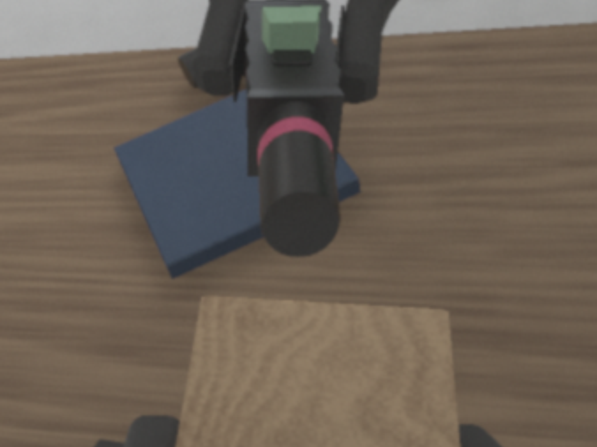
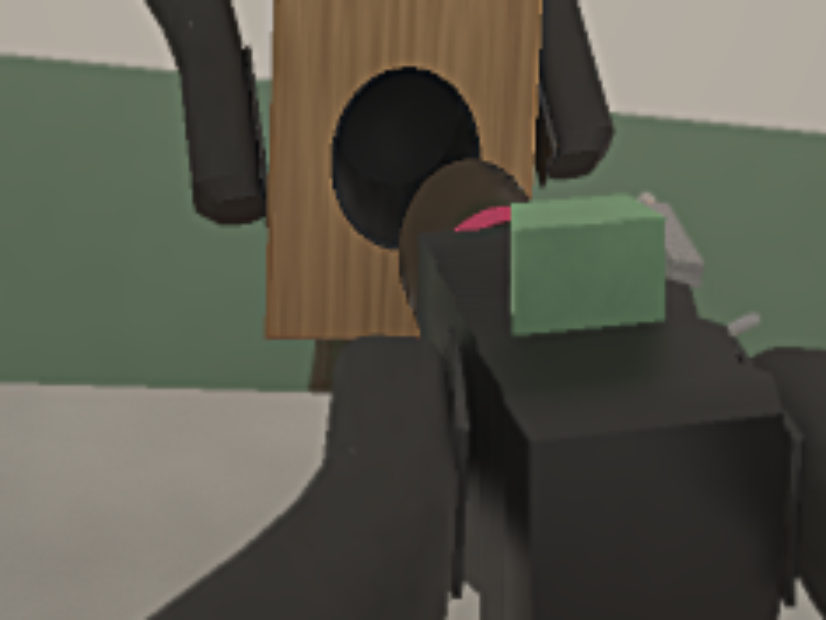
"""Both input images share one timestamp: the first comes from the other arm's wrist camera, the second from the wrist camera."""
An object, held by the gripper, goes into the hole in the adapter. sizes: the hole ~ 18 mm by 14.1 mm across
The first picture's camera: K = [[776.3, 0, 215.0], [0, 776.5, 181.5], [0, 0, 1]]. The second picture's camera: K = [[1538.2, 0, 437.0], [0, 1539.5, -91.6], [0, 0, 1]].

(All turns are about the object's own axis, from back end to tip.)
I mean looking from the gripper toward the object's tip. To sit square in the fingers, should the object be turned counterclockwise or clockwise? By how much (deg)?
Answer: clockwise, 3°
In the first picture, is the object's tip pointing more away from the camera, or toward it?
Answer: toward
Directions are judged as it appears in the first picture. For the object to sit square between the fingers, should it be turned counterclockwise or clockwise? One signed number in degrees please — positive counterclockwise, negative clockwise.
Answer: 3
